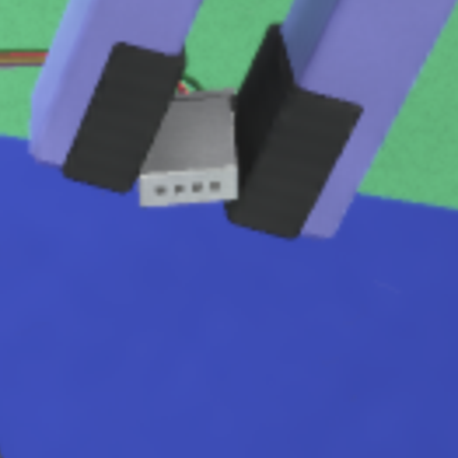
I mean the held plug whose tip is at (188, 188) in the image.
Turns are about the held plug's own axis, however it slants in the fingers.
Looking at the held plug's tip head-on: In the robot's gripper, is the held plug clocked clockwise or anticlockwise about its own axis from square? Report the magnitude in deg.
24 deg anticlockwise

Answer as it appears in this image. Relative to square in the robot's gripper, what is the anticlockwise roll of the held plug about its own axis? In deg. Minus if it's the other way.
+24

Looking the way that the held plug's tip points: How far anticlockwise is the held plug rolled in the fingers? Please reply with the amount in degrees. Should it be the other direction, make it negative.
-24

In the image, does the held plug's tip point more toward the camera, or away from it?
toward

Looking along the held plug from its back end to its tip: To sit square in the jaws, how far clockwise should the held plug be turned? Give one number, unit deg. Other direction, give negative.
-24
